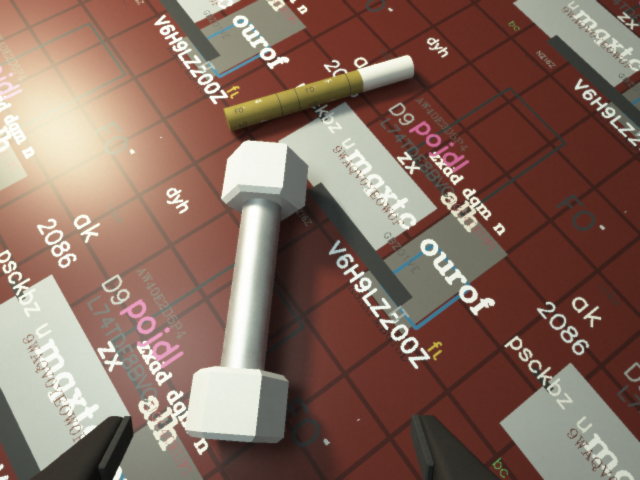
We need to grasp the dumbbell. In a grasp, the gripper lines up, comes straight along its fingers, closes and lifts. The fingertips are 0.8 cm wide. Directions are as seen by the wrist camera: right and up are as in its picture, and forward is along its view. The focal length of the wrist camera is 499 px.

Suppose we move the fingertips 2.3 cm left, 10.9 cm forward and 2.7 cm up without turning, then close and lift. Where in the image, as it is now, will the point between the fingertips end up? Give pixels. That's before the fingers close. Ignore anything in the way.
(248, 300)

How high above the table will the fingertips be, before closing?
3.7 cm

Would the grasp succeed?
No

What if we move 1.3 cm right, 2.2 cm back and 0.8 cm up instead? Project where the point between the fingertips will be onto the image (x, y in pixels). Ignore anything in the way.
(312, 425)

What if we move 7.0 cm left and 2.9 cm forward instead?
(98, 396)
